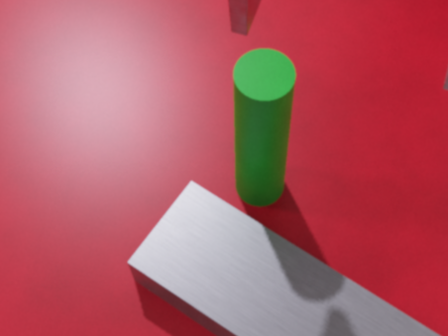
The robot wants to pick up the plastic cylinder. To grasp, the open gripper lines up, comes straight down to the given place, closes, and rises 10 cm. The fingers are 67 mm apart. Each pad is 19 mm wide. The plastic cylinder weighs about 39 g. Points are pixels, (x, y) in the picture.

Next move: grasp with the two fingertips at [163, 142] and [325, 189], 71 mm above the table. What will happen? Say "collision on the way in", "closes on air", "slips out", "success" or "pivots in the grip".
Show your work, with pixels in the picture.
Way in: clear.
Between the pads: nothing. They close 5 mm to the side of it.
Answer: closes on air
